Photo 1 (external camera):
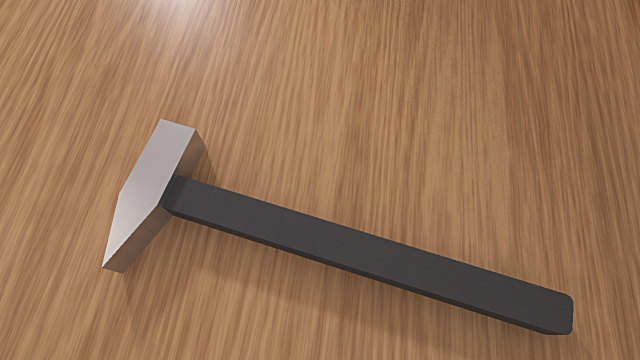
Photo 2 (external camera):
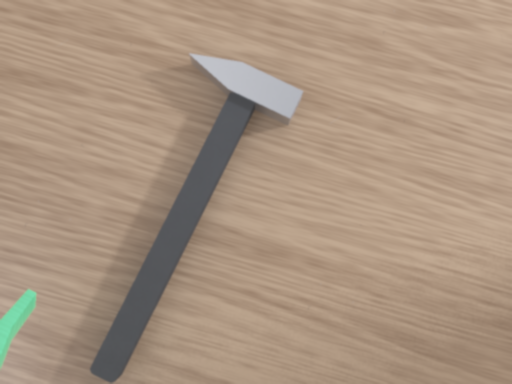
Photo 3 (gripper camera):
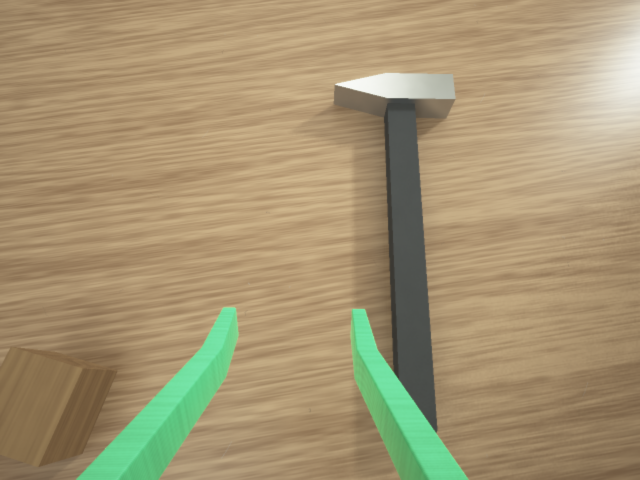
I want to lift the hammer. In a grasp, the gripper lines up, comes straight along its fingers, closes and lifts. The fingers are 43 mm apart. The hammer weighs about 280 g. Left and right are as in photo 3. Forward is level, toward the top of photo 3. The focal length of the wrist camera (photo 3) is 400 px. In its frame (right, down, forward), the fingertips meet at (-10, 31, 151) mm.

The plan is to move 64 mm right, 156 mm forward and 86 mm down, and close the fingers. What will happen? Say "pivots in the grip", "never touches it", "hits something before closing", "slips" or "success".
success

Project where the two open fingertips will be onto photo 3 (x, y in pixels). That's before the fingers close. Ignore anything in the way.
(366, 117) and (426, 118)
